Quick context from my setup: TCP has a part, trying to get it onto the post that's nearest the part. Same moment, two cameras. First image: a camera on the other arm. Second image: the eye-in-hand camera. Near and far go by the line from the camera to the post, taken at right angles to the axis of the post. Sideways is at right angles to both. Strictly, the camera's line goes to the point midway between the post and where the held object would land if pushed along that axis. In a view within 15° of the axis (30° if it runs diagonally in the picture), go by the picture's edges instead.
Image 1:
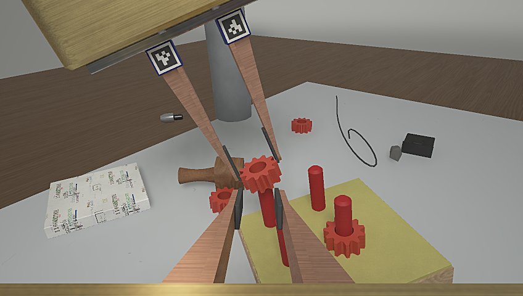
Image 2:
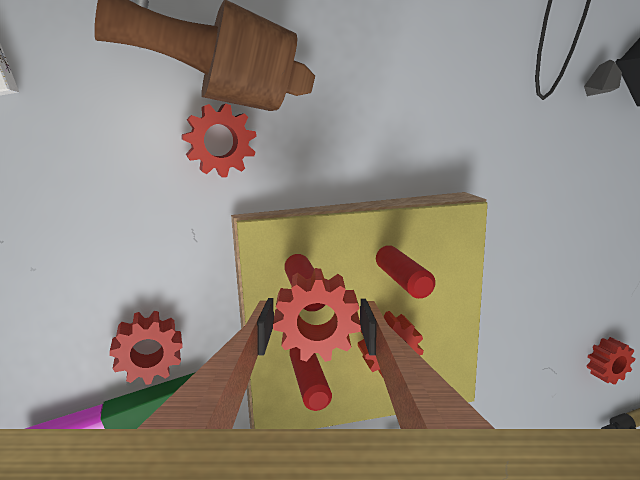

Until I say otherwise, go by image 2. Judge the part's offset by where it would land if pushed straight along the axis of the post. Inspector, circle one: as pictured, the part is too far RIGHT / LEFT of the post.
Left
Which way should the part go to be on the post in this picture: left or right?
right
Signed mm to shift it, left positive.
-0.8 mm
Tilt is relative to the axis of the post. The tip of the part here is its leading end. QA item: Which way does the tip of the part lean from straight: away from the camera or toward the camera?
The tip leans 5° away from the camera.
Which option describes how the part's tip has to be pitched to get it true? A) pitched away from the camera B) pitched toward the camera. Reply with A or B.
B
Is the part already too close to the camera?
No
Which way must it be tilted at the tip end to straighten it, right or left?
left
